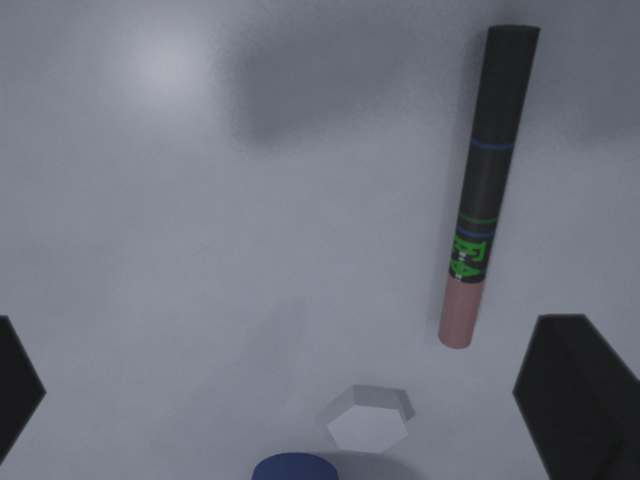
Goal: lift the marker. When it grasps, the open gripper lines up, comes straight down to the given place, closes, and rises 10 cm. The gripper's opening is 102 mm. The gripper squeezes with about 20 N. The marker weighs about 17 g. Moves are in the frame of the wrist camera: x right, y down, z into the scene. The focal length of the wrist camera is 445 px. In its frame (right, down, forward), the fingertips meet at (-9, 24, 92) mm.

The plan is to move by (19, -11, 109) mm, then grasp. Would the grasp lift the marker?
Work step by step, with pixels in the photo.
Open fingertips: (229, 268) and (455, 268)
Their height above the table: 7 mm
Way in: a finger hits the marker at (468, 300).
Answer: No
